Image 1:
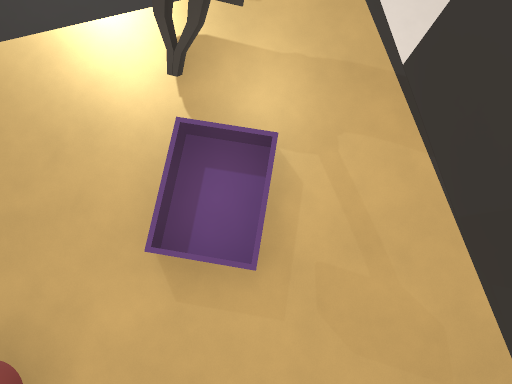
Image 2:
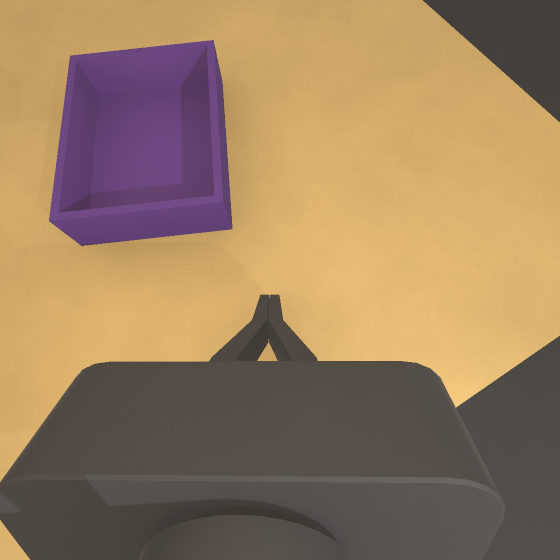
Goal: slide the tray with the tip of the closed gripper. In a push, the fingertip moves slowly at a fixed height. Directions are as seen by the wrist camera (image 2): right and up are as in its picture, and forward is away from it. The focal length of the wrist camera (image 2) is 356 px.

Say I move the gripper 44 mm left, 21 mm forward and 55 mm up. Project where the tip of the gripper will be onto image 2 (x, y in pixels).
(188, 199)

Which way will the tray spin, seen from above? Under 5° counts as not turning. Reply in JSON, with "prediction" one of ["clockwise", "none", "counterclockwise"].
{"prediction": "none"}
